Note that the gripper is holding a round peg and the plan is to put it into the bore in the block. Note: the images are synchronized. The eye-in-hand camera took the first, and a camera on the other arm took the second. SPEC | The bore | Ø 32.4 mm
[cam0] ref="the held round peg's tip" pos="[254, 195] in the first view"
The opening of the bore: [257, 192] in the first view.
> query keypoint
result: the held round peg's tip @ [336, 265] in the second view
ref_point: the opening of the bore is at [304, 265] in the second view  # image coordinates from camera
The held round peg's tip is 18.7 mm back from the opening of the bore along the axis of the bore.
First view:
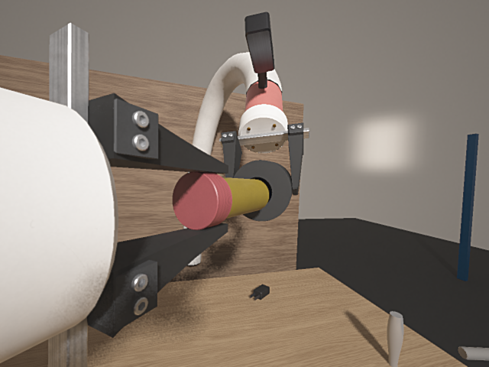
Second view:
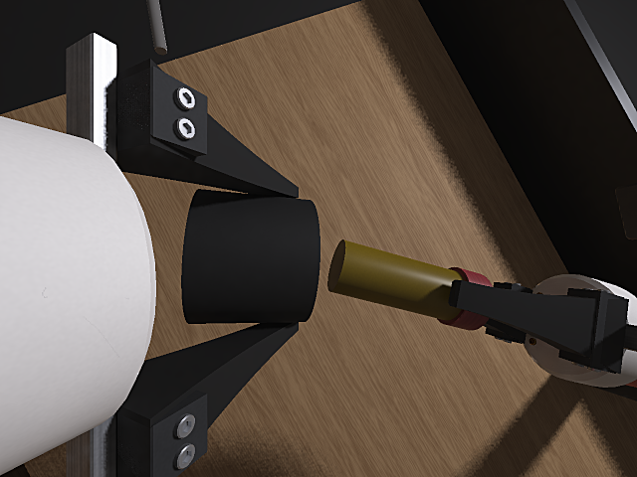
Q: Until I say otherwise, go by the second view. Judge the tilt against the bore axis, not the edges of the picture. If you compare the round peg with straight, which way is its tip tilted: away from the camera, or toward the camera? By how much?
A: Away from the camera, 4.6 degrees

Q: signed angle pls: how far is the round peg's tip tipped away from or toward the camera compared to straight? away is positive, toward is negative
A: +4.6°

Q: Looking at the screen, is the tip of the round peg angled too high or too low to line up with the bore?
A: Too high

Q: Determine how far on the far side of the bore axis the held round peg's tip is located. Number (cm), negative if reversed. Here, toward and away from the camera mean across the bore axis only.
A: 0.09

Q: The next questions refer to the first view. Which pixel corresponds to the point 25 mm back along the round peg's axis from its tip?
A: [242, 196]

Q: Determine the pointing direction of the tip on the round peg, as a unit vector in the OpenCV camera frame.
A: [0.44, 0.00, 0.90]

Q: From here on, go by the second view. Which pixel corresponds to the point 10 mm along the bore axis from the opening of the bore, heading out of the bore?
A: [321, 266]

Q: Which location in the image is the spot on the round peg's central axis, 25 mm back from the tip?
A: [376, 275]

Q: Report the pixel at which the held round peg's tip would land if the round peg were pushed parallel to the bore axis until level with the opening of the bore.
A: [304, 264]

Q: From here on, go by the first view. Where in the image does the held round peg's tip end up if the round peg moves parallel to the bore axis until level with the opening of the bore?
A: [258, 192]

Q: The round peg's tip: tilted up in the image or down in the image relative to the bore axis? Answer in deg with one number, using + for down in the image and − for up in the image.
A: 4.3
